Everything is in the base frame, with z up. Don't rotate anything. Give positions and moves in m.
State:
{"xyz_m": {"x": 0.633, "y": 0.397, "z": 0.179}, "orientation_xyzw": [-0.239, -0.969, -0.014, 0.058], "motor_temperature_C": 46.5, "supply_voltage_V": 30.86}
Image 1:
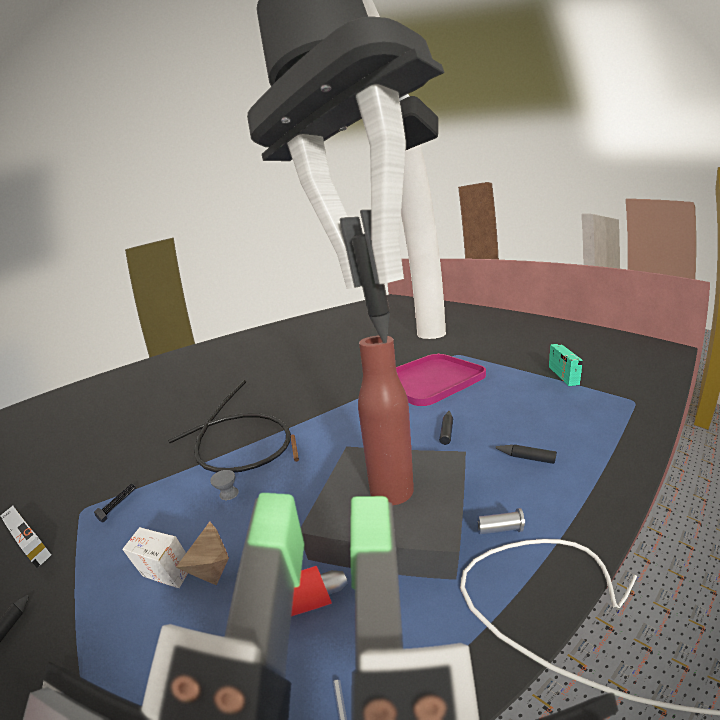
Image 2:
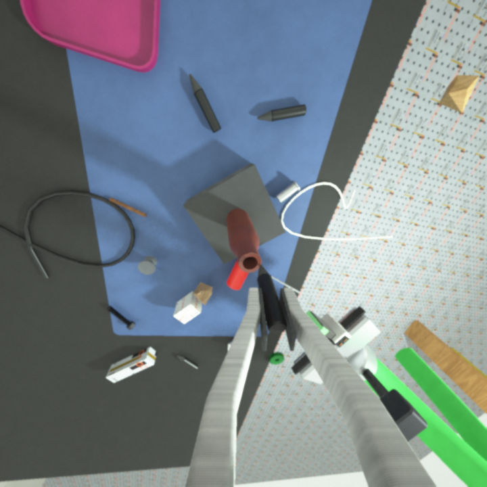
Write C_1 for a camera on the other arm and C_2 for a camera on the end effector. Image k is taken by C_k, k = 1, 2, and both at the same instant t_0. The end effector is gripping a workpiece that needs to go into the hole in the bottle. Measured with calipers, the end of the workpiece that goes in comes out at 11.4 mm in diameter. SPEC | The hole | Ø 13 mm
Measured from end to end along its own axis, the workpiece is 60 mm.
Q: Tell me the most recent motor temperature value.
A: 46.5 C
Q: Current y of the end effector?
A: 0.397
